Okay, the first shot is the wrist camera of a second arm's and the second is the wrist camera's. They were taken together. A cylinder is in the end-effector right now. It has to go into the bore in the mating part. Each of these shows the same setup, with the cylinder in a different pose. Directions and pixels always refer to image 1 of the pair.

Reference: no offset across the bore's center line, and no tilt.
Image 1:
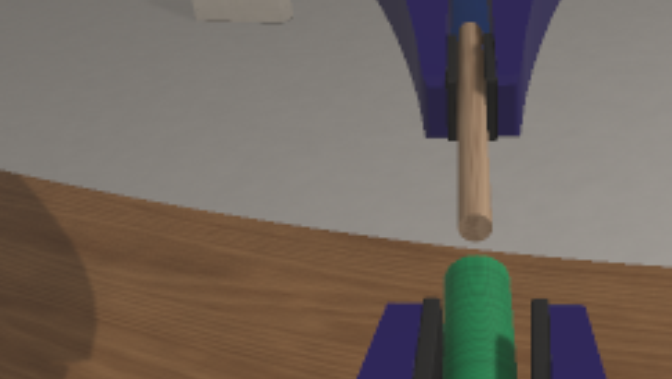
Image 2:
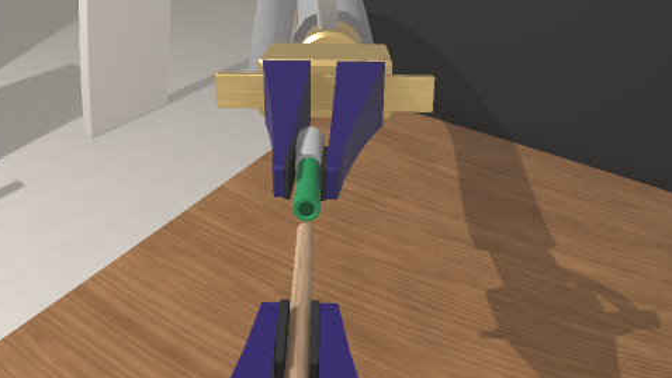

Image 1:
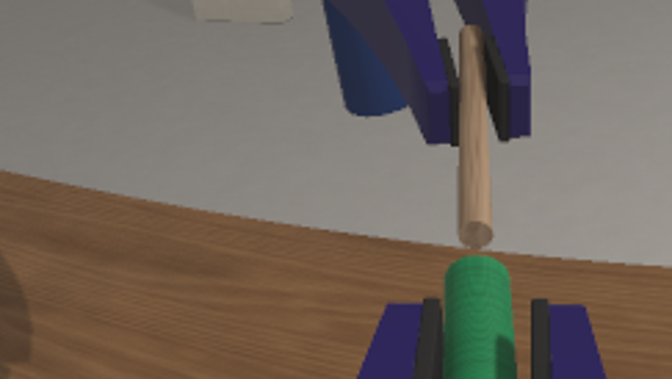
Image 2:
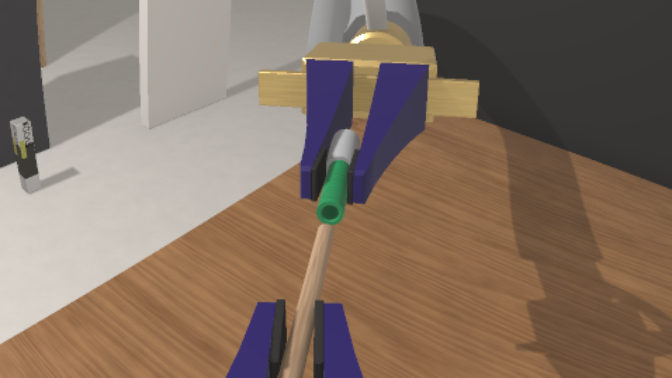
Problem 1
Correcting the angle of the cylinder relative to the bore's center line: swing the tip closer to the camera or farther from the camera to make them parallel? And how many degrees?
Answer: 0 degrees

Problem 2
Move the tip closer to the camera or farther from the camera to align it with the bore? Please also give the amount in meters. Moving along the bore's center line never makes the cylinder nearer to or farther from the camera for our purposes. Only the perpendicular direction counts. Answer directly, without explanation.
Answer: 0.000 m

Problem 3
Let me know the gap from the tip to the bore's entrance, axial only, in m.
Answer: 0.010 m

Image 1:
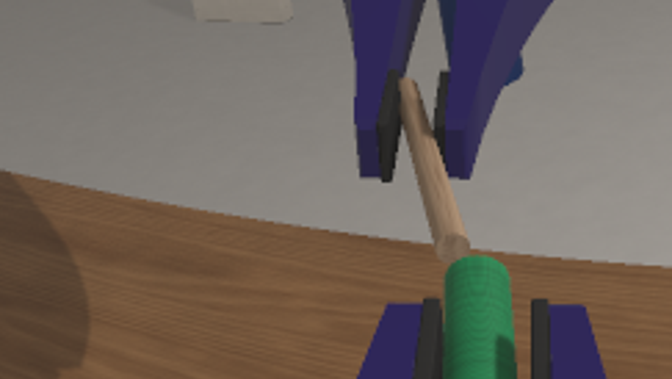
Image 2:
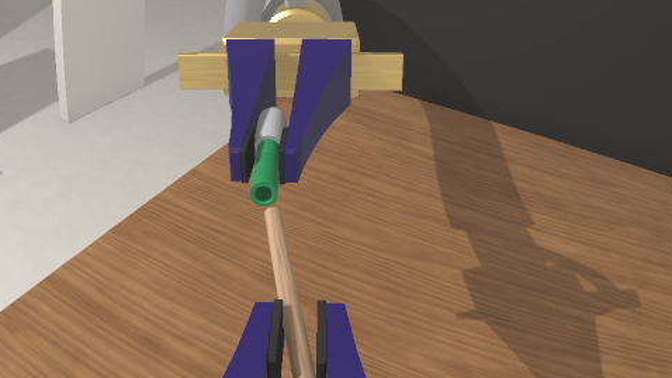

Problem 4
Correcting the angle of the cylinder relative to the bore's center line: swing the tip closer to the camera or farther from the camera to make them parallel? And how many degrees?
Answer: farther, 8 degrees

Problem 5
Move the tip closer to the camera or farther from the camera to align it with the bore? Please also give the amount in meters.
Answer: closer, 0.001 m

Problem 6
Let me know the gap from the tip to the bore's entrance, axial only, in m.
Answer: 0.009 m

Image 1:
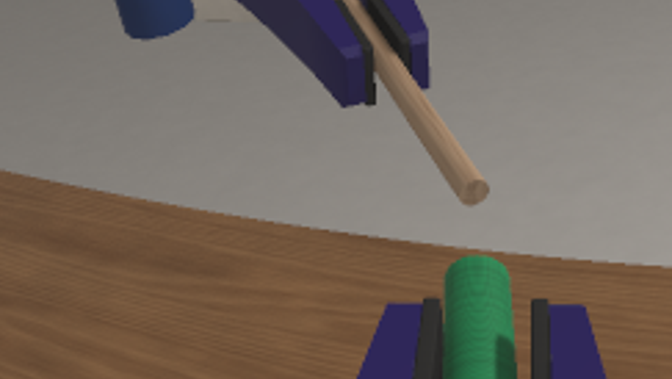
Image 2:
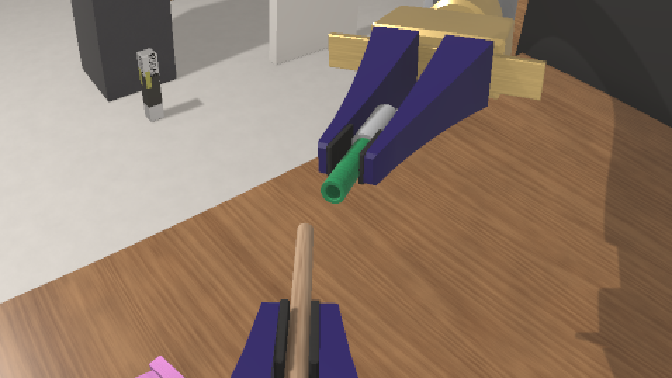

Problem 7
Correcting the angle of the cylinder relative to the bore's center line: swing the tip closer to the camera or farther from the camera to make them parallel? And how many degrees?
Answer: closer, 7 degrees

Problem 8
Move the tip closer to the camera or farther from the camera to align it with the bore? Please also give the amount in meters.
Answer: 0.000 m

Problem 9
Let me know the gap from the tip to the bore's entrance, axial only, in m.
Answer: 0.021 m

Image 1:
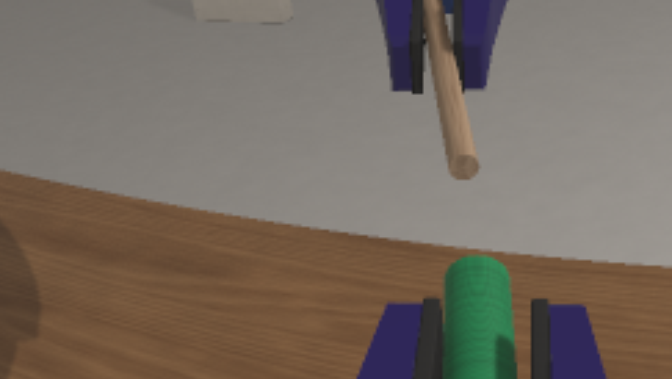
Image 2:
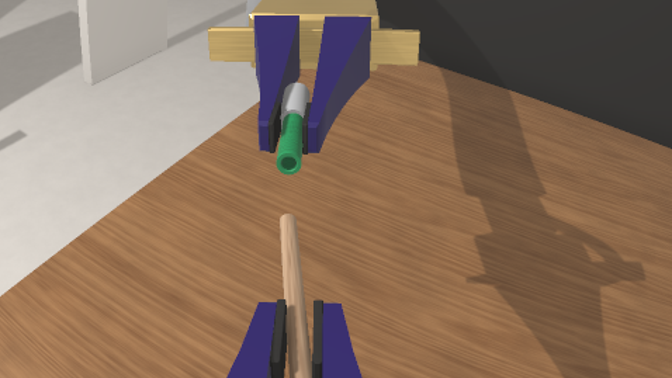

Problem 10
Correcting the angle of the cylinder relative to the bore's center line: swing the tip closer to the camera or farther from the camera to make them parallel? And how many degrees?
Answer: closer, 1 degree

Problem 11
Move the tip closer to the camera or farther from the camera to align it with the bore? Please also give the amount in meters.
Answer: closer, 0.001 m

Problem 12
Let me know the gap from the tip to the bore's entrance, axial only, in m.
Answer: 0.030 m
